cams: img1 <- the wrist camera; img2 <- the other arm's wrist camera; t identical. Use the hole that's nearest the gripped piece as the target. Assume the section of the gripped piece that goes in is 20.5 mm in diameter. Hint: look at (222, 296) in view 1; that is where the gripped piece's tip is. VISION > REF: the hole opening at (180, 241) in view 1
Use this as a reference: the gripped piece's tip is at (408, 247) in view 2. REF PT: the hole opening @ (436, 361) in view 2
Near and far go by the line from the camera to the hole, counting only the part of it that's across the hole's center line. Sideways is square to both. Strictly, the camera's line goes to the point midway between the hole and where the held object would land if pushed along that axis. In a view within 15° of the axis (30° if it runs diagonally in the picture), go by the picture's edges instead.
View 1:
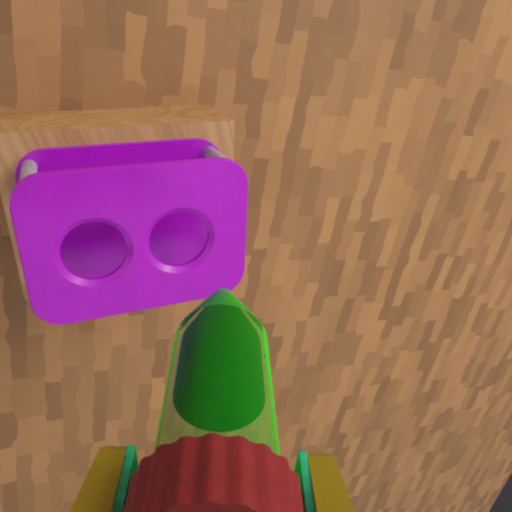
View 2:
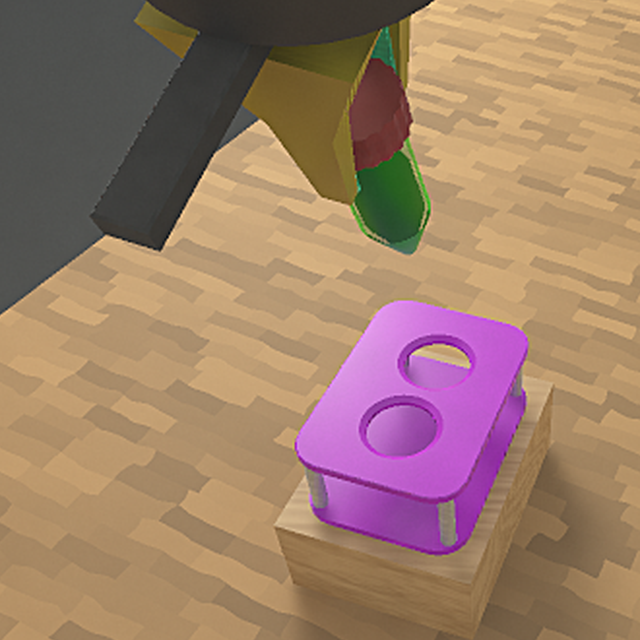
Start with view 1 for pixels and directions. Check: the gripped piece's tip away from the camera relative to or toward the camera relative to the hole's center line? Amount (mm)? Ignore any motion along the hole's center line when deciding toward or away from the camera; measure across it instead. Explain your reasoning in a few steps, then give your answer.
View 1: leading end at (222, 296), hole at (180, 241)
View 2: leading end at (408, 247), hole at (436, 361)
Let g be the gap along the axis, d the offset away from view 1's camera, and s the offset to the right in view 1
s ≈ 2.3 mm
In view 1 it looks 17.9 mm out along the axis: 0.5 g + 0.87 d - 0.01 s = 17.9
In view 2 it looks 33.6 mm out along the axis: 0.7 g + 0.01 d + 0.72 s = 33.6
Solving: g = 45.7 mm, d = -5.7 mm
=> Toward, 5.7 mm

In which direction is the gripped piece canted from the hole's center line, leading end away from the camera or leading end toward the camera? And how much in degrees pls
Away, 10°

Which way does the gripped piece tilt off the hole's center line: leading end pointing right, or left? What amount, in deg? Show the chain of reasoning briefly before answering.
Leading end at (222, 296)
50 mm back along its center line: (216, 473)
If it were straight, that would be at (324, 460)
The difference has a component of 98.5 px left
At about 6.32 px/mm, that's 98.5 / 6.32 = 15.6 mm
Its rear end leans asin(15.6 / 50) = 18° that way, so its leading end points right
=> Right, 18°

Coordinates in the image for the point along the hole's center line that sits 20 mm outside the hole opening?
(196, 268)

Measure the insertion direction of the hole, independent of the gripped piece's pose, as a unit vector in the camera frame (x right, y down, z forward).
[-0.34, -0.43, 0.84]

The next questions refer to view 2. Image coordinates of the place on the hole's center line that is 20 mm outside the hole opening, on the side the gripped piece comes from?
(433, 316)

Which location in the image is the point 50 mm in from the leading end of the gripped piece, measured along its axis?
(362, 135)

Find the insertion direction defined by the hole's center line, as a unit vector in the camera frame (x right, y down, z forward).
[-0.03, 0.67, 0.74]

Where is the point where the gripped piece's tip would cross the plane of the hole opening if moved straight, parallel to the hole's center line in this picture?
(418, 358)

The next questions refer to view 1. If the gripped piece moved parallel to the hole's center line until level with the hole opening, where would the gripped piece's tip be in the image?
(178, 225)

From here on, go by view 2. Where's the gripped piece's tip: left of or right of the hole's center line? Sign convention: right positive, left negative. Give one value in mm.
-5.7

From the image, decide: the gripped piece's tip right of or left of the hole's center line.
Left
